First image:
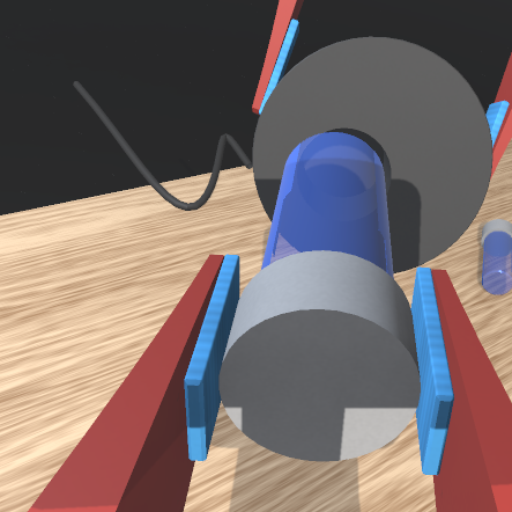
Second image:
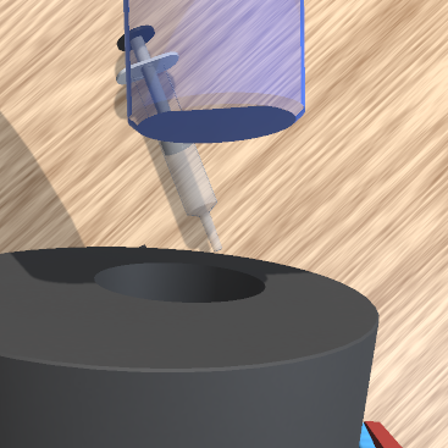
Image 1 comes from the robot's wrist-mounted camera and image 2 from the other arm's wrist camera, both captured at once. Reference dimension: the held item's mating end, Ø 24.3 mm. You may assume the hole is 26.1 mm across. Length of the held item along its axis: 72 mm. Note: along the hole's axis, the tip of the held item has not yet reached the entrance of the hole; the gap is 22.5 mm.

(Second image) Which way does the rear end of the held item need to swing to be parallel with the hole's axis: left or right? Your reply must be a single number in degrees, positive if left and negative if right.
-5.1
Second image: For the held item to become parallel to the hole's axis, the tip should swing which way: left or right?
left
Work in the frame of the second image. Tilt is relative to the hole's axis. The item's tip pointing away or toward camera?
toward
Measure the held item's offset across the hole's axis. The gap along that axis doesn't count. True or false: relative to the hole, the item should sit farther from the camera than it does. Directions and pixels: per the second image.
True
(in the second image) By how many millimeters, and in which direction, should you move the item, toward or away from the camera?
2 mm away from the camera
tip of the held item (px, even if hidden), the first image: (334, 177)
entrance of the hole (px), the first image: (344, 175)
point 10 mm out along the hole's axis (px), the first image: (344, 182)
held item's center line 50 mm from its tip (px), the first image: (325, 301)
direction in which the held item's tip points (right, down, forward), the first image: [0.02, -0.47, 0.88]
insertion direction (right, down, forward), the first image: [0.00, -0.23, 0.97]
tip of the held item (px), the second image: (215, 125)
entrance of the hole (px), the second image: (179, 280)
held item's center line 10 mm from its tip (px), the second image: (213, 50)
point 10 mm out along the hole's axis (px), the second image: (183, 214)
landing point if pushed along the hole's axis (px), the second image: (204, 284)
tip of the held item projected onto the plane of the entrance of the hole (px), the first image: (334, 162)
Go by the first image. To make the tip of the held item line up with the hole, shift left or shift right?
right
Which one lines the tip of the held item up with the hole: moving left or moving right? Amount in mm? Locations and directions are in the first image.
right, 3 mm
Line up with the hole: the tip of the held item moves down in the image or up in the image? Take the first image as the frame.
down
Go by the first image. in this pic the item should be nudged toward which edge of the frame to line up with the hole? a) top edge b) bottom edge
b
